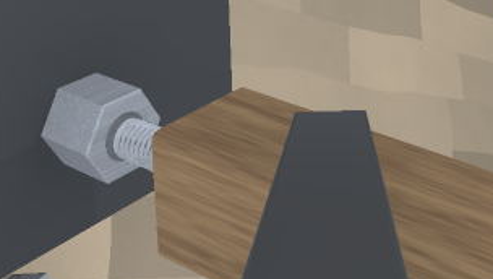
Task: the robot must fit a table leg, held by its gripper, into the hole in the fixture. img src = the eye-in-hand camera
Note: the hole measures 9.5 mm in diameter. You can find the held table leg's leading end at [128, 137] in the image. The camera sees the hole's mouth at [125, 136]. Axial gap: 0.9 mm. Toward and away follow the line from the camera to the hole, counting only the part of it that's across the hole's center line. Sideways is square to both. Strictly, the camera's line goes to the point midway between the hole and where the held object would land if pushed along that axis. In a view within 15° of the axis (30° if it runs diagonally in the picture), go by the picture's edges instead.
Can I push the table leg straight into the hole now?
Yes. It's lined up and straight, so slide it straight in.
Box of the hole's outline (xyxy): [105, 111, 144, 161]
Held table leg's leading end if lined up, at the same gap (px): [128, 137]
